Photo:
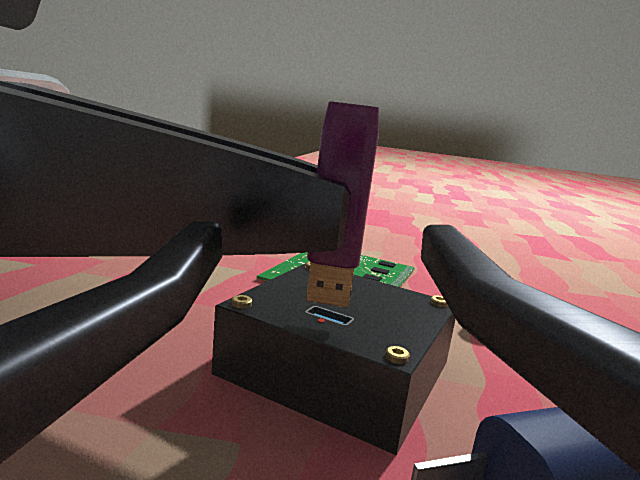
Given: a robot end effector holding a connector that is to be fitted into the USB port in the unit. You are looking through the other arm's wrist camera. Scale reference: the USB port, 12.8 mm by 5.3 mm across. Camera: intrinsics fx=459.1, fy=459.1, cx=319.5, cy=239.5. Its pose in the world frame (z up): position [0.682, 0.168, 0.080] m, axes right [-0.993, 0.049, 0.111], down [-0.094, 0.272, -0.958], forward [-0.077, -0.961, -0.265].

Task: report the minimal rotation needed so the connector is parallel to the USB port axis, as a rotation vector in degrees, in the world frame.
[-1, 0, 0]

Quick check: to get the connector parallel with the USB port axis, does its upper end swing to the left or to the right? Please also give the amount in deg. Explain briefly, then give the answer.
Bottom at [327, 301]
50 mm back along its center line: [352, 119]
If it were straight, that would be at [350, 119]
The difference has a component of 1.3 px to the right
At about 3.95 px/mm, that's 1.3 / 3.95 = 0.3 mm
Its upper end leans asin(0.3 / 50) = 0° that way
Final answer: 0°

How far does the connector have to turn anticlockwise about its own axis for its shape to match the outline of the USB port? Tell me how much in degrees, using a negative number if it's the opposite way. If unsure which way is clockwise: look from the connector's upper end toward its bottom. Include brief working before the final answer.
Across its bottom, its midline runs from [306, 298] to [349, 305]
Matched to the USB port, that would run from [309, 295] to [347, 307]
So it's rolled about 21° anticlockwise
Final answer: -21

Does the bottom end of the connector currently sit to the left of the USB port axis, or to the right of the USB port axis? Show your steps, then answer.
Bottom at [327, 301], USB port at [329, 315]
Gap along the axis ≈ 6.5 mm
Pushed straight in, it lands at [325, 322]
Its miss has a component of 3.5 px to the left
Scale that way ≈ 3.44 px/mm
Offset = 3.5 / 3.44 = 1.0 mm
Final answer: left

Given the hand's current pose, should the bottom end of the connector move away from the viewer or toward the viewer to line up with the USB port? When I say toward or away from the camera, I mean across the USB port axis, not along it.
away

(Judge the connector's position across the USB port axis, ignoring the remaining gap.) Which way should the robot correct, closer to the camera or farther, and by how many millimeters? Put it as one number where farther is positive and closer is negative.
+5.3 mm

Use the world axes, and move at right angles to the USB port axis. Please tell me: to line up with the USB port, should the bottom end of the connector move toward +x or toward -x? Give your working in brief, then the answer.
Move to the right ≈ 1.0 mm, along [-0.99, 0.12, 0.00]
Move away from the viewer ≈ 5.3 mm, along [-0.12, -0.99, 0.00]
x: 1.0 × -0.99 + 5.3 × -0.12 = -1.6 mm
Final answer: -x

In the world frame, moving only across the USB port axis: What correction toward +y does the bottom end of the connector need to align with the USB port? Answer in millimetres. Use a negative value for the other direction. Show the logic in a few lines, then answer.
Move to the right ≈ 1.0 mm, along [-0.99, 0.12, 0.00]
Move away from the viewer ≈ 5.3 mm, along [-0.12, -0.99, 0.00]
y: 1.0 × 0.12 + 5.3 × -0.99 = -5.1 mm
Final answer: -5.1

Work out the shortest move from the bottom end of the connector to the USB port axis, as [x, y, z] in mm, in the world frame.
[-1.6, -5.2, 0.0]

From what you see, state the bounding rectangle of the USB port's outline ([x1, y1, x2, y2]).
[306, 306, 352, 324]

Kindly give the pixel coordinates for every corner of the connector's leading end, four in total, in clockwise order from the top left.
[308, 295], [349, 302], [348, 308], [305, 301]

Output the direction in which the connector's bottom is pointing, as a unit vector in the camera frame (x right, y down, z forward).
[-0.12, 0.96, 0.25]
